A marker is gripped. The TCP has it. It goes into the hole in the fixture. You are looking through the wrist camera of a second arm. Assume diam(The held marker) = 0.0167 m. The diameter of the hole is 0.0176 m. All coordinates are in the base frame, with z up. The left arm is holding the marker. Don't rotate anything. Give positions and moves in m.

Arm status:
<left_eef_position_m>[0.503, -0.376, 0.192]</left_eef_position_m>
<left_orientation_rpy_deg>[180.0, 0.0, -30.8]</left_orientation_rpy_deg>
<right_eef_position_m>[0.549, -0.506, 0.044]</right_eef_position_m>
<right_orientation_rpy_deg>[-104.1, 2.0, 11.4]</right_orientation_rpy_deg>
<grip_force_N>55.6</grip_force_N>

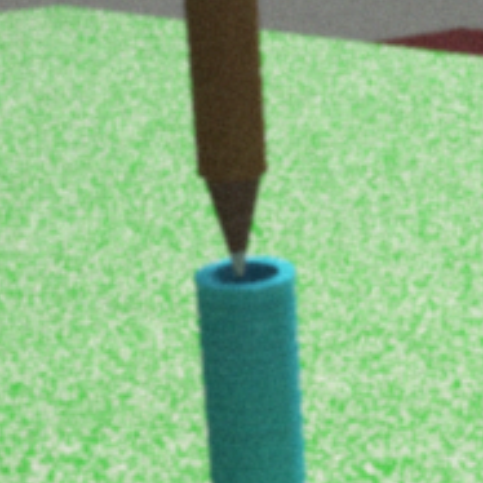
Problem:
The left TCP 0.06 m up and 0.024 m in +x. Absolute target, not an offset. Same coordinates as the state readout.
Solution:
[0.527, -0.376, 0.252]
